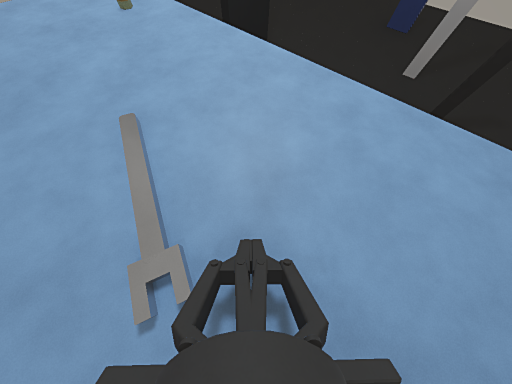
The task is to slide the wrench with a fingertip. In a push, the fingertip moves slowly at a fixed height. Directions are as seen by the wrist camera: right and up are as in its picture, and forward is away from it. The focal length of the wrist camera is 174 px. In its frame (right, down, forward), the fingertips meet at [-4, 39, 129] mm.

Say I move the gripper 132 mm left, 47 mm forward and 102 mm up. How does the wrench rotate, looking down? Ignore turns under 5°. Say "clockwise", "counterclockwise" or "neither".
counterclockwise

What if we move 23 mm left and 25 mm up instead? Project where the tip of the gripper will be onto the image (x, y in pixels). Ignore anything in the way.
[219, 211]
